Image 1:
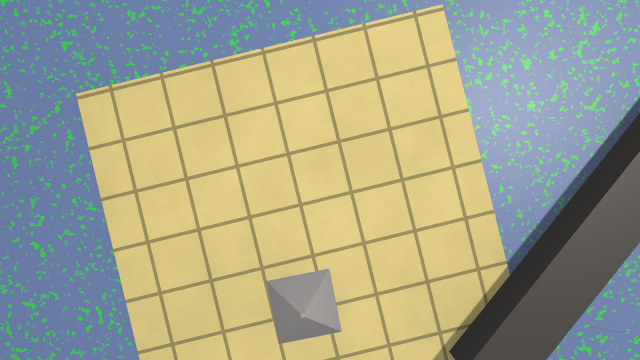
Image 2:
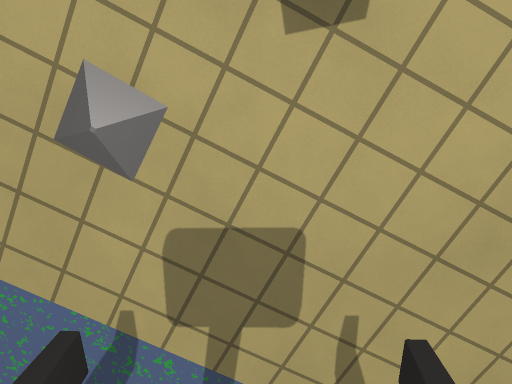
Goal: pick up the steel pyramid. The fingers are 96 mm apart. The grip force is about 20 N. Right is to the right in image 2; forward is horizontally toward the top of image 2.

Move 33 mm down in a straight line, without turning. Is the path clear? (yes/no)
yes
